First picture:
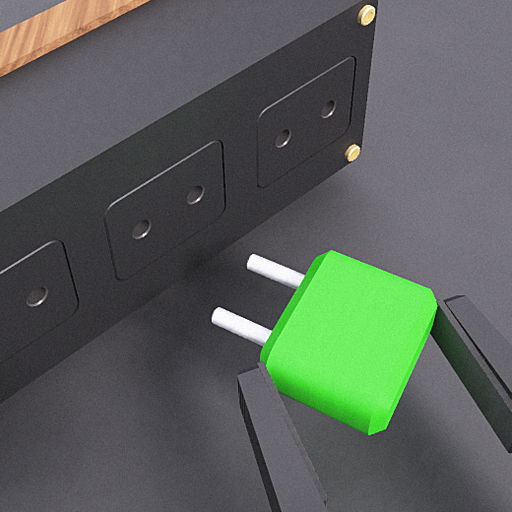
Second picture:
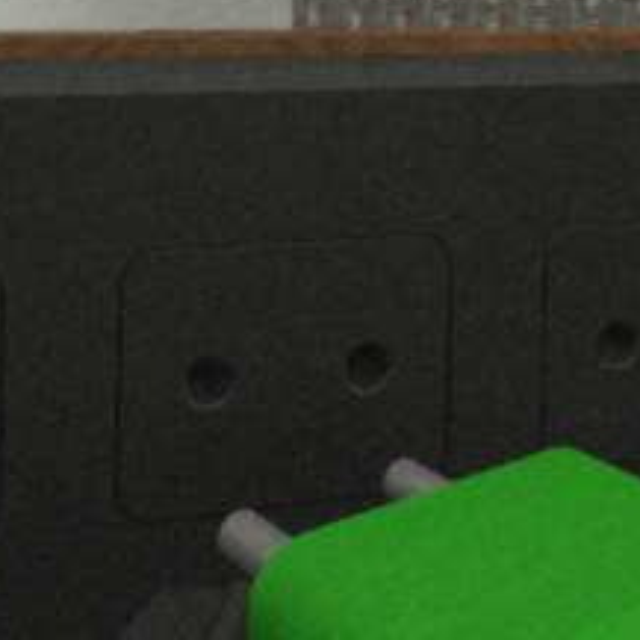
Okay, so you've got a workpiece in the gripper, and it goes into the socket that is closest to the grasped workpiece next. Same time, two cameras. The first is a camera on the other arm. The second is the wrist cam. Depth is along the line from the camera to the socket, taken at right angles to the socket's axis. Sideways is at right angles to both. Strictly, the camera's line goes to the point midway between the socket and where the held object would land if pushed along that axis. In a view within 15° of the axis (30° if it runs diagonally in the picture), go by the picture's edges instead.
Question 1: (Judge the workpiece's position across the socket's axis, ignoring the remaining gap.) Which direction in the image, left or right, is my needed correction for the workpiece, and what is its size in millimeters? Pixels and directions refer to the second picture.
Right, 3.7 mm
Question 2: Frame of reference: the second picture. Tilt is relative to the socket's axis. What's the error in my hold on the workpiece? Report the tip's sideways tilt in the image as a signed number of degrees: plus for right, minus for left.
-18°
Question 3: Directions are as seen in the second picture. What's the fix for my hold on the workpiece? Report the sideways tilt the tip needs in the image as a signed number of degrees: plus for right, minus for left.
18°
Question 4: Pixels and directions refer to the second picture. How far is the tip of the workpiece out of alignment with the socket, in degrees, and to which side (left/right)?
18 degrees, left
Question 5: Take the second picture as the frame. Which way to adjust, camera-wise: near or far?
Near.
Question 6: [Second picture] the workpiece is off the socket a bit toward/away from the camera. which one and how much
away, 2.3 mm
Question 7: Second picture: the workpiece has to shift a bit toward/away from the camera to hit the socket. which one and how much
toward, 2.3 mm
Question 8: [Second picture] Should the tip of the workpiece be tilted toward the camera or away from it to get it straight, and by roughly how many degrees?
Away from the camera, 10°
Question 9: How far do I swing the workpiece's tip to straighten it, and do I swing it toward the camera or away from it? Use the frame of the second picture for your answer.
10°, away from the camera
